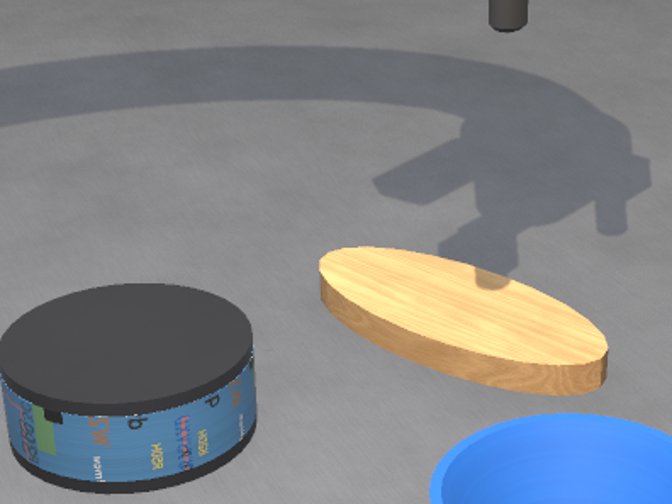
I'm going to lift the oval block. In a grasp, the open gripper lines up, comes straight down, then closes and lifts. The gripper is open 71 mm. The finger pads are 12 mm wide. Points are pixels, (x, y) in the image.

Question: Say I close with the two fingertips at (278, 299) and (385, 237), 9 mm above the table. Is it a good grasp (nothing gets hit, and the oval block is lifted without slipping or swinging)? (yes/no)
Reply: no
